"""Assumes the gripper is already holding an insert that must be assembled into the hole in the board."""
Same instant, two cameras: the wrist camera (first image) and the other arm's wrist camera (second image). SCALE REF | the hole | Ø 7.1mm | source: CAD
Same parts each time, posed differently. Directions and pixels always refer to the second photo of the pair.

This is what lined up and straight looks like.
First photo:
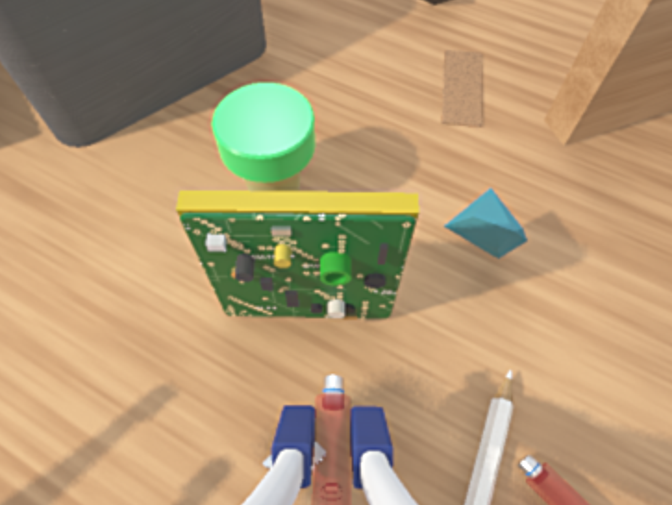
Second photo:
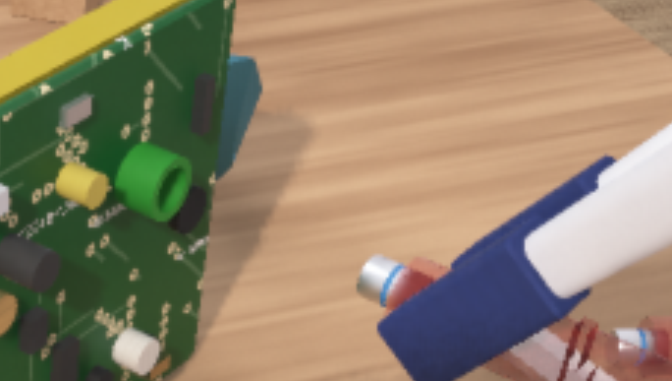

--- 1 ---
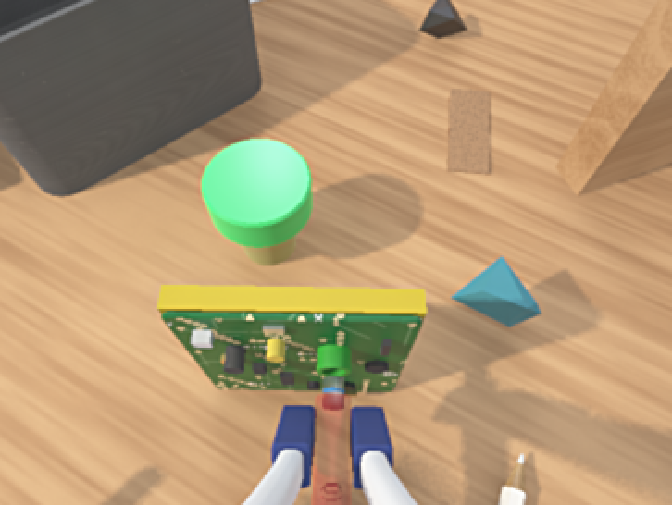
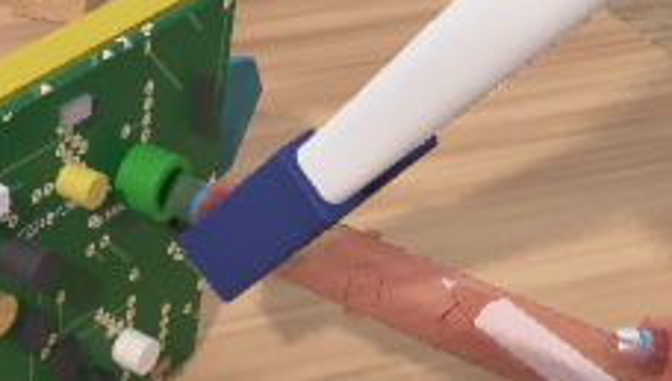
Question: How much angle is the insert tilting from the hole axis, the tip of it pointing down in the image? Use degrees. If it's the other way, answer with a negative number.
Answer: 0
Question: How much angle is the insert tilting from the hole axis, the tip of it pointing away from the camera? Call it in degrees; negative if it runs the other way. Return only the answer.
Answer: 0

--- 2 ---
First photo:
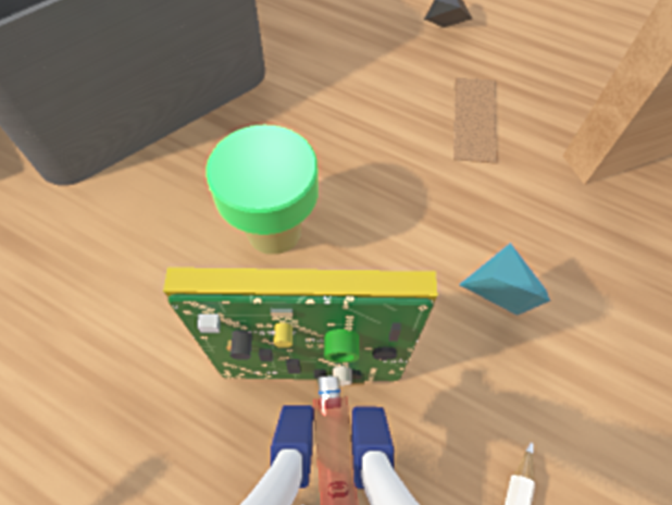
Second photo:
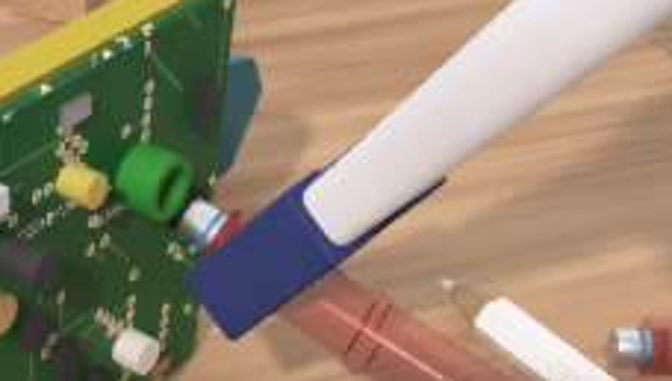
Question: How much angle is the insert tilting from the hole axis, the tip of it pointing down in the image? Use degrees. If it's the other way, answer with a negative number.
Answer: -9
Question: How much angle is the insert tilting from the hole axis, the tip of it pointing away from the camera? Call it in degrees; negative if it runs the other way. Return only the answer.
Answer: -14

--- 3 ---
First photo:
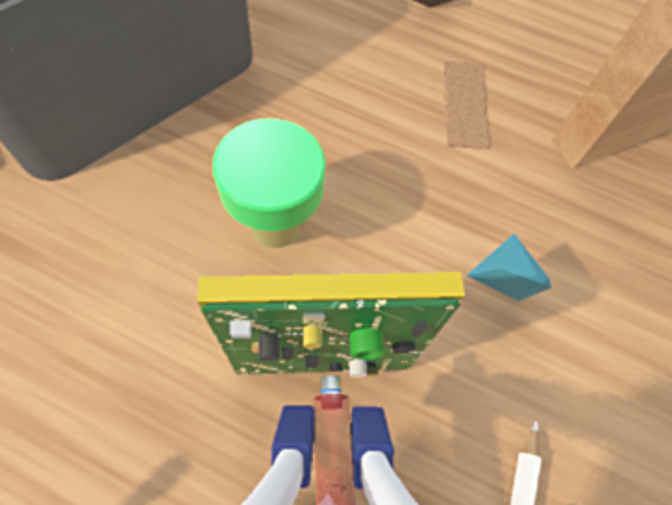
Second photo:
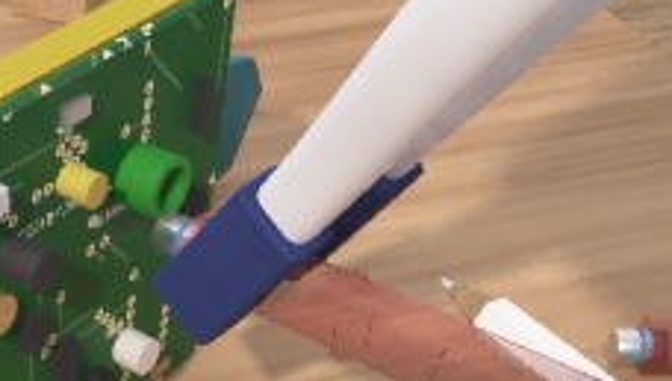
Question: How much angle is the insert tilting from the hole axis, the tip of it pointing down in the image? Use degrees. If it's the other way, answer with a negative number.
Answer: 0
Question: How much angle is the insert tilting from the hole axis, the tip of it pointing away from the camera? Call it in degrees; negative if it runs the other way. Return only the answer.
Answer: 0

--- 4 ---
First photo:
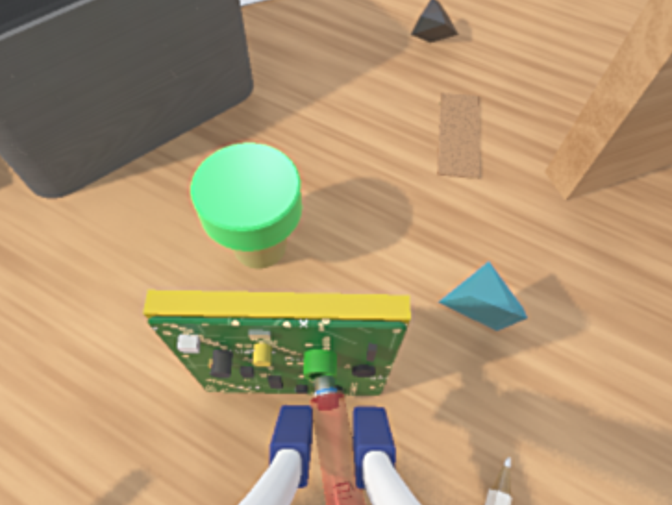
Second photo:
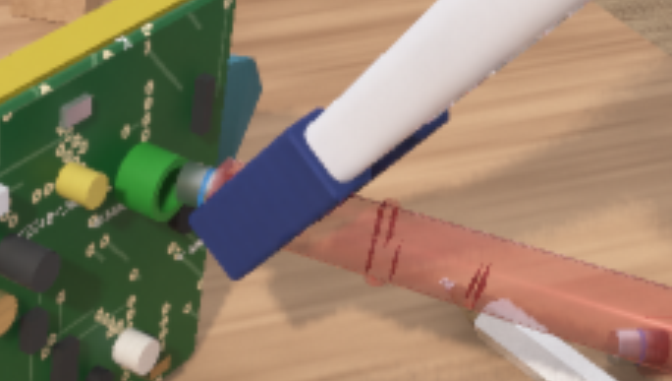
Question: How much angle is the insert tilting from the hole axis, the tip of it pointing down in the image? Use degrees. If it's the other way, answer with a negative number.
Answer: 6
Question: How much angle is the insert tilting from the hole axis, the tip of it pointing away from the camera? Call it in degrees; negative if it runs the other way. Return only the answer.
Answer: -9

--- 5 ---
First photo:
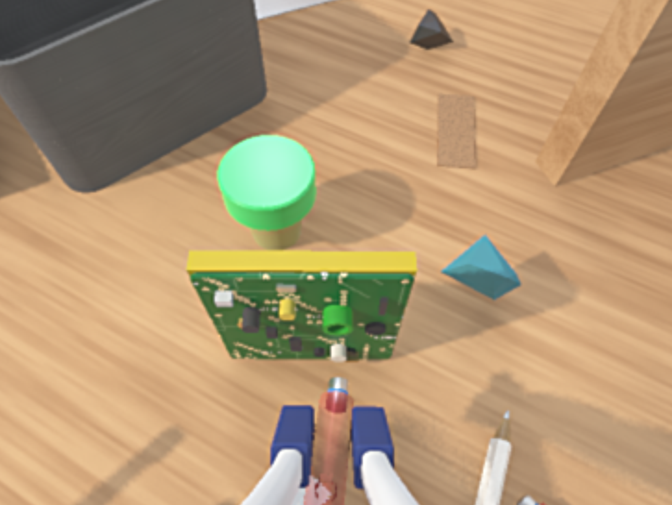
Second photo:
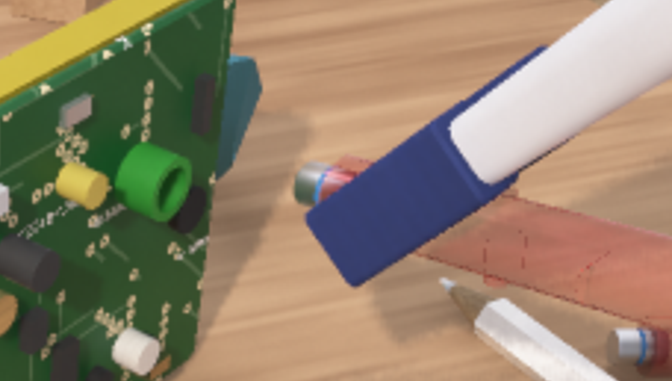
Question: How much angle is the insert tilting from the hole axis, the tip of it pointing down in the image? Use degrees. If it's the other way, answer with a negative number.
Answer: 5
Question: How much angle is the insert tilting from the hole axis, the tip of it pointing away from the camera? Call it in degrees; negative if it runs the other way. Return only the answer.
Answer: 11
